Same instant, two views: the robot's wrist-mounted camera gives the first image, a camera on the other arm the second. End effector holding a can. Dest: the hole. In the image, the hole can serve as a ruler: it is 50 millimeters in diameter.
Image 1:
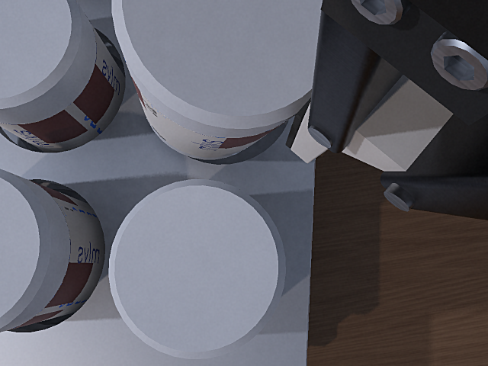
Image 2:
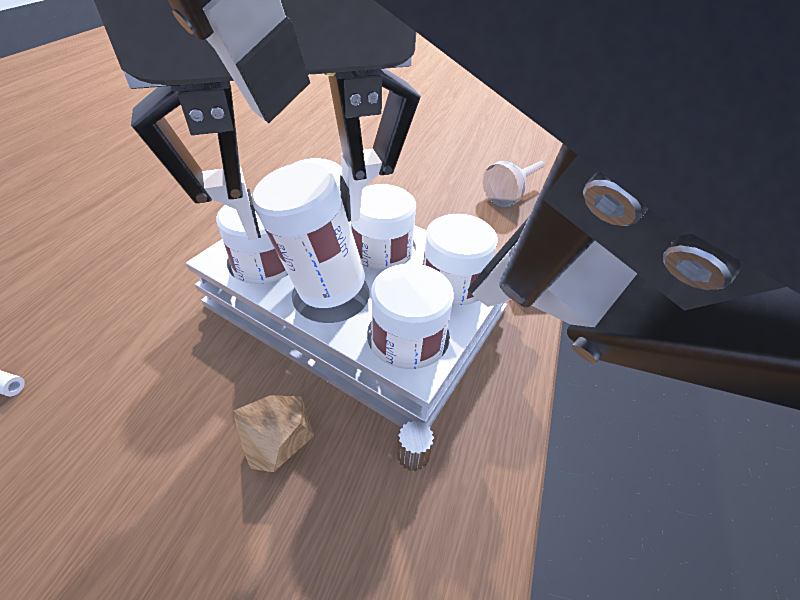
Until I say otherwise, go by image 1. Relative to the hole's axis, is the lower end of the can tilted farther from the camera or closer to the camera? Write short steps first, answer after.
Lower end at (208, 95)
50 mm back along its center line: (223, 48)
If it were straight, that would be at (192, 17)
The difference has a component of 33.5 px closer to the camera
At about 3.98 px/mm, that's 33.5 / 3.98 = 8.4 mm
Its tail end leans asin(8.4 / 50) = 10° that way, so its lower end points farther from the camera
So: farther
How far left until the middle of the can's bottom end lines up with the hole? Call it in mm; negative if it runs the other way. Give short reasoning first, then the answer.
Lower end at (208, 95), hole at (222, 94)
Gap along the axis ≈ 4.7 mm
Pushed straight in, it lands at (209, 100)
Its miss has a component of 13.5 px left
Scale that way ≈ 2.86 px/mm
Offset = 13.5 / 2.86 = 4.7 mm
So: -4.7
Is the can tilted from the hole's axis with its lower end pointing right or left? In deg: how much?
7 deg left
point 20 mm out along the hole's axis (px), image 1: (219, 71)
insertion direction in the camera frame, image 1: [0.00, 0.18, 0.98]
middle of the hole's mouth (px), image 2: (331, 293)
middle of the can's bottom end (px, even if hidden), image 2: (332, 283)
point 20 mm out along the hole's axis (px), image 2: (328, 271)
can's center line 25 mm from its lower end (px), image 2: (320, 255)
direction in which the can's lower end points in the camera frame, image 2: [0.15, 0.63, 0.76]
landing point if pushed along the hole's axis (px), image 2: (332, 288)
